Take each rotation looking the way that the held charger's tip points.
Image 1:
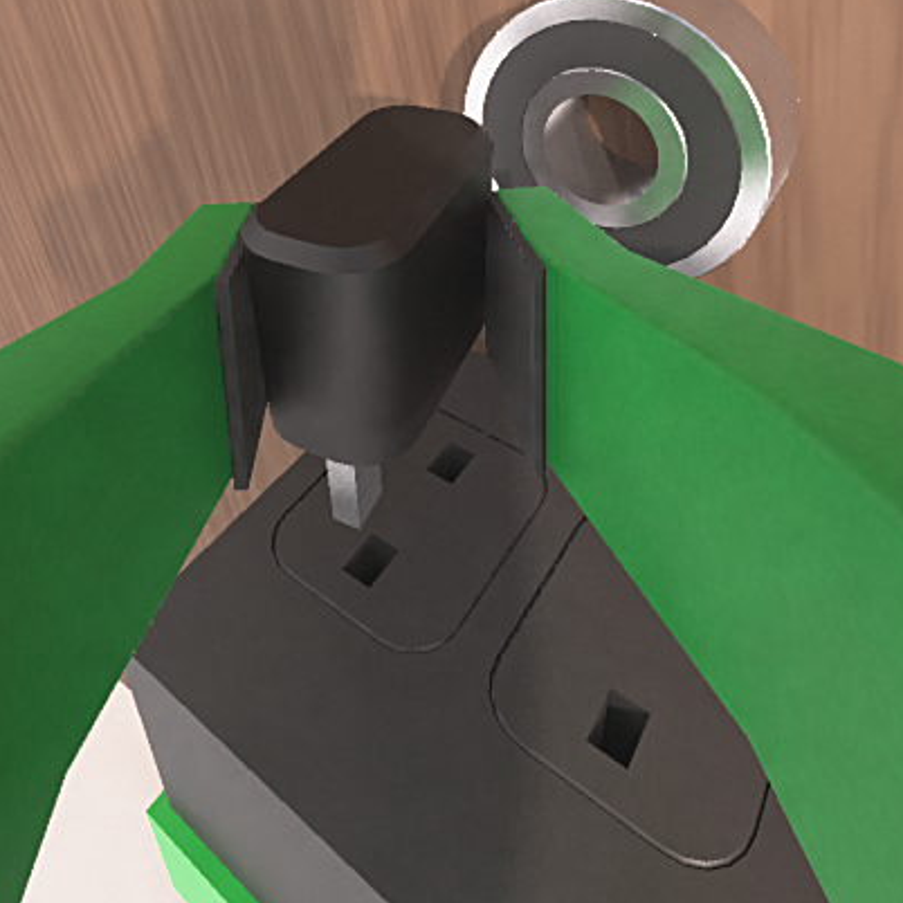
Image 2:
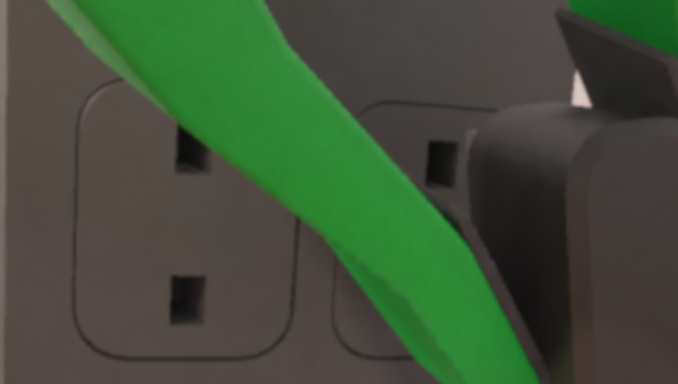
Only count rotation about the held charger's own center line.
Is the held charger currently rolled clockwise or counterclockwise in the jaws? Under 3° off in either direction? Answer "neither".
Clockwise

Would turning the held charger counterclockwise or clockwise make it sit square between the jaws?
Counterclockwise
